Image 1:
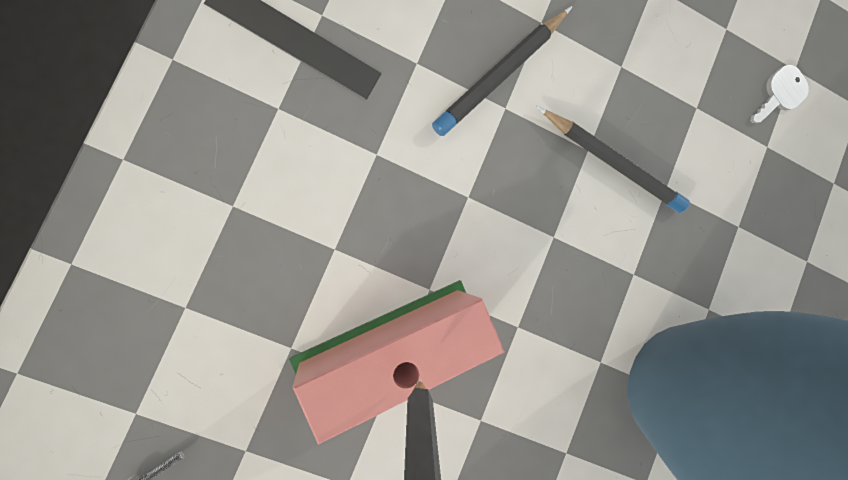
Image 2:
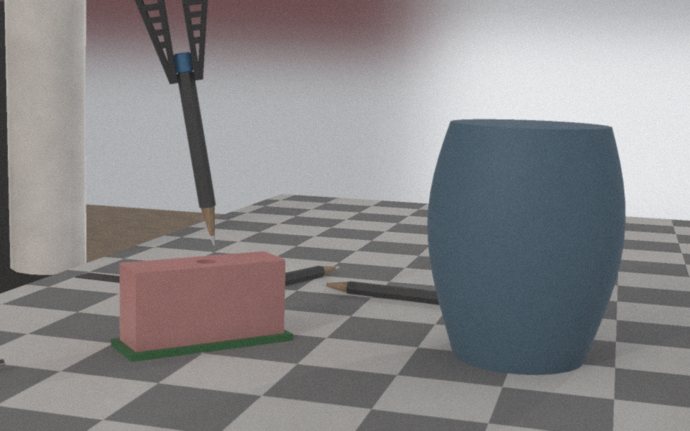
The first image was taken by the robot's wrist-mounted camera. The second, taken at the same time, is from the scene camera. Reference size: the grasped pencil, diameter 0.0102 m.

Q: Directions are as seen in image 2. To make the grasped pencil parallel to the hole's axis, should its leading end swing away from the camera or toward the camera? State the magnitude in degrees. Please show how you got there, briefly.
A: If it were straight, the grasped pencil would be seen about 79° from end-on
It's seen about 77° from end-on
Its back end leans 79 - 77 = 2° toward the camera, so its leading end points away from the camera
Final answer: toward, 2°
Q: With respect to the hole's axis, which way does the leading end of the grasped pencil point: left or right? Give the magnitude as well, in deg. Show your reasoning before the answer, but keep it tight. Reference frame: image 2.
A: Leading end at [214, 245]
50 mm back along its center line: [200, 163]
If it were straight, that would be at [214, 162]
The difference has a component of 14.4 px left
At about 1.7 px/mm, that's 14.4 / 1.7 = 8.5 mm
Its back end leans asin(8.5 / 50) = 10° that way, so its leading end points right
Final answer: right, 10°
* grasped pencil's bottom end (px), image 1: [419, 380]
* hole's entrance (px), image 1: [406, 375]
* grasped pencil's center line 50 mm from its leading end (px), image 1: [421, 426]
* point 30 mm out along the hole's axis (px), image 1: [417, 394]
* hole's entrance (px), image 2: [206, 261]
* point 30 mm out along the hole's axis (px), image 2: [206, 212]
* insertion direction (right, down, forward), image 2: [-0.03, 0.99, 0.15]
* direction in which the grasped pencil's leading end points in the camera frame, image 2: [0.13, 0.97, 0.21]
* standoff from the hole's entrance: 10.1 mm
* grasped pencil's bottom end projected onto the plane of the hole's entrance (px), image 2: [214, 261]
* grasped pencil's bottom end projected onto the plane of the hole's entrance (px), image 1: [415, 374]
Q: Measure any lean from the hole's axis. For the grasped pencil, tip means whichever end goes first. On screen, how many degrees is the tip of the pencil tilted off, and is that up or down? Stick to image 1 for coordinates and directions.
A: 2°, up
